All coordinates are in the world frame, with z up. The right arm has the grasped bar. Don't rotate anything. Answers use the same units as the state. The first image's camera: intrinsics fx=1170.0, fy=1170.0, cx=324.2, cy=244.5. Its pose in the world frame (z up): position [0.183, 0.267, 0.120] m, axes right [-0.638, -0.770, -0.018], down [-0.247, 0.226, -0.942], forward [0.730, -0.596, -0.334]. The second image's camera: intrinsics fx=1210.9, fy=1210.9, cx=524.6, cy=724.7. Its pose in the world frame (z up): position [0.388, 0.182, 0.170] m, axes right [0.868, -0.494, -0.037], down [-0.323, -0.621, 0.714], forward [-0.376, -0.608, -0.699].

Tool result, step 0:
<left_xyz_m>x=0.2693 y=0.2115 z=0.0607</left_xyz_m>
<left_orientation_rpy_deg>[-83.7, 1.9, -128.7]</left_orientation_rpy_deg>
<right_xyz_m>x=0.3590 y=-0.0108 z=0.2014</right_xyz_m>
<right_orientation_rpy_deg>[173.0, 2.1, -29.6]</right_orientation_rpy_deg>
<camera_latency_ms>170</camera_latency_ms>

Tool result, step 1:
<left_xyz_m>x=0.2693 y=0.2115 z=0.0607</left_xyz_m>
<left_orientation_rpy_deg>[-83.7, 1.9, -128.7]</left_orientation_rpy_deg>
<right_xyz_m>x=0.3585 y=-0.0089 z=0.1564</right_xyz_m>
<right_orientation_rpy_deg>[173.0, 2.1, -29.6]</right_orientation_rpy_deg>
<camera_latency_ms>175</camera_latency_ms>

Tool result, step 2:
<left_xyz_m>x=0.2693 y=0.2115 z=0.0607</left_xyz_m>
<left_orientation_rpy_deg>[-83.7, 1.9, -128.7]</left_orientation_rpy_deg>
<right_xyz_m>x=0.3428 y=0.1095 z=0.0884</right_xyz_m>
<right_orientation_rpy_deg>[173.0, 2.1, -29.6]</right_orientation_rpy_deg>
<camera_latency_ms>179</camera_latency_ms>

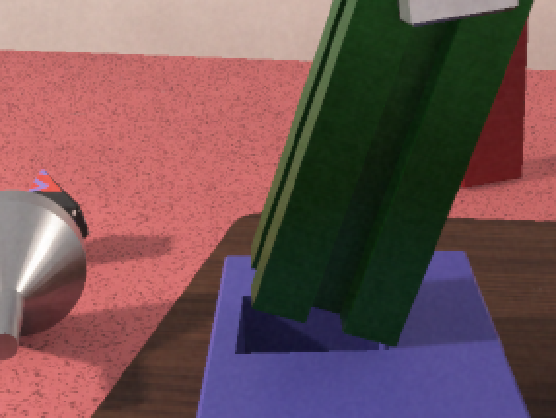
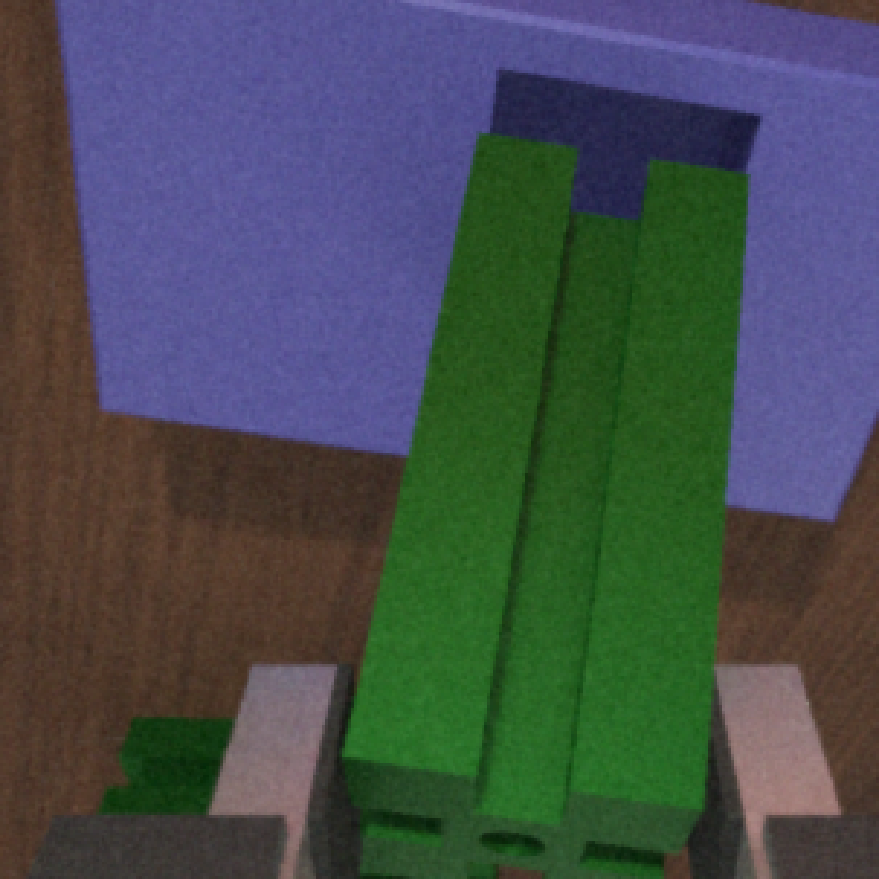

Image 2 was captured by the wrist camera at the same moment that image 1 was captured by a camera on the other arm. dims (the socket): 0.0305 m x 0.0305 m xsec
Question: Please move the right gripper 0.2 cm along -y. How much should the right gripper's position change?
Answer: x=0.0000 y=-0.0020 z=0.0000
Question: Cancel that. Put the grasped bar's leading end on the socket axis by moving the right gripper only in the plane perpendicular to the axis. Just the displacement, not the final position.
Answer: x=0.0016 y=0.0011 z=0.0000
